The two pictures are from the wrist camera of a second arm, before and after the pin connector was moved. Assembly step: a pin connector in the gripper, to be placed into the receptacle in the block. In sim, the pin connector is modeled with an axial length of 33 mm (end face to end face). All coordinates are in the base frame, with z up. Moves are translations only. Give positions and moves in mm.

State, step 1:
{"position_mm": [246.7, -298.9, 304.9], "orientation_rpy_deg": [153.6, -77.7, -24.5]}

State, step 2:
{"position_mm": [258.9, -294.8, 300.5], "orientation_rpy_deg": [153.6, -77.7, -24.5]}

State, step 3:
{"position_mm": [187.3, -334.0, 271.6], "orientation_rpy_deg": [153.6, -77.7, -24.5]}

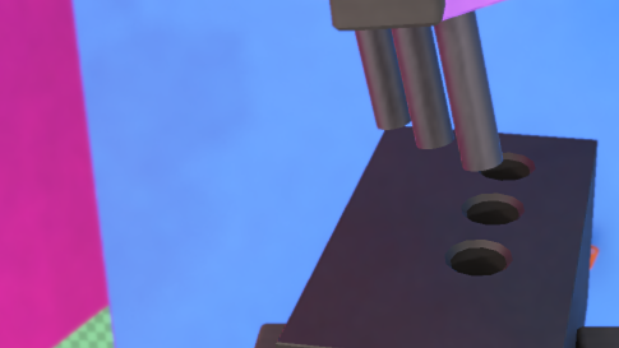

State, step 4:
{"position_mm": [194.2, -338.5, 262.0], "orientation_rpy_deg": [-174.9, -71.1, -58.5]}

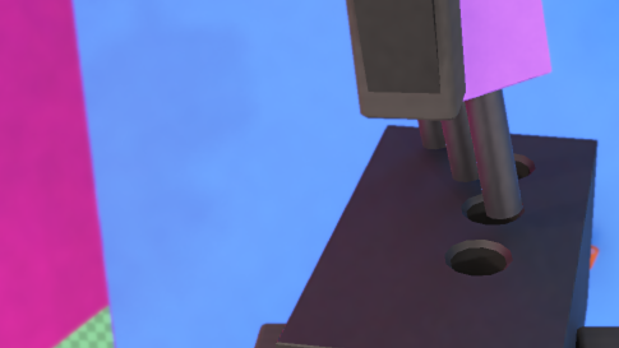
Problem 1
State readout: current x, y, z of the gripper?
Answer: [194.2, -338.5, 262.0]
